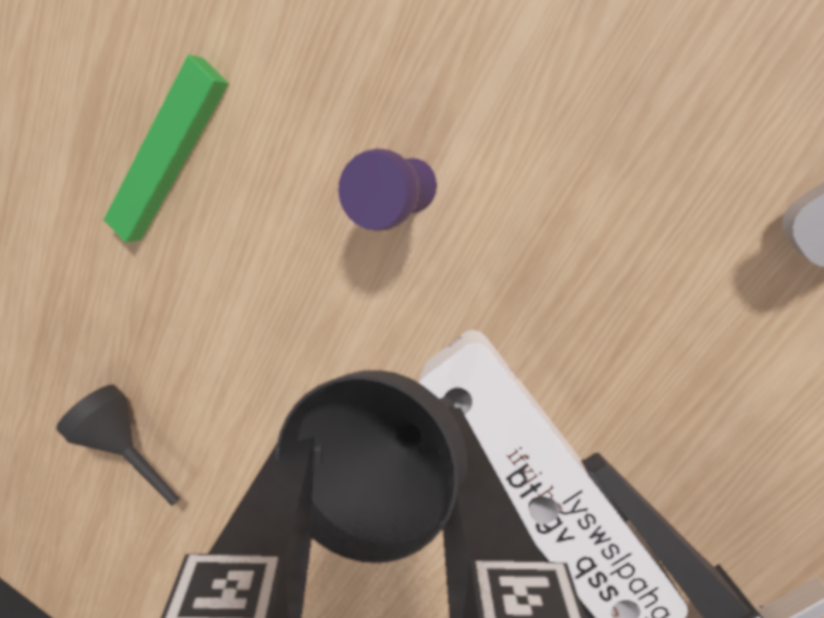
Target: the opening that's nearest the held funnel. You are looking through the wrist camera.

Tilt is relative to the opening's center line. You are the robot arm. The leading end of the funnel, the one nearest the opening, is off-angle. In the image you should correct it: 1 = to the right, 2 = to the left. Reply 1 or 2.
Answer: 2
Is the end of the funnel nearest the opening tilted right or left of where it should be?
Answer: right
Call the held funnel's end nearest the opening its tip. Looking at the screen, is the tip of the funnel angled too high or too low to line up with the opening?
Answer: Too low
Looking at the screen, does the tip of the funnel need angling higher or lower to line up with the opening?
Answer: Higher
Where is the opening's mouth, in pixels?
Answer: (457, 401)
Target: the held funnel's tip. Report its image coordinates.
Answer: (444, 407)
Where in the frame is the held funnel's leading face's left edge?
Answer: (434, 406)
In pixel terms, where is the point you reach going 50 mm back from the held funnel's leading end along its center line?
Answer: (401, 441)
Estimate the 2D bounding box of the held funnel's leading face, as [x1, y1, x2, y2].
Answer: [434, 396, 454, 417]
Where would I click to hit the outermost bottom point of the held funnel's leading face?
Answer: (444, 417)
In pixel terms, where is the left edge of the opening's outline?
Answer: (442, 401)
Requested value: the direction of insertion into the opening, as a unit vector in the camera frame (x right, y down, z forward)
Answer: [0.10, -0.26, 0.96]
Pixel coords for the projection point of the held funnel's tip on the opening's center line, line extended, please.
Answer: (457, 409)
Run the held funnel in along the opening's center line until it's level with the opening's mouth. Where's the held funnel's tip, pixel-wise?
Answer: (445, 399)
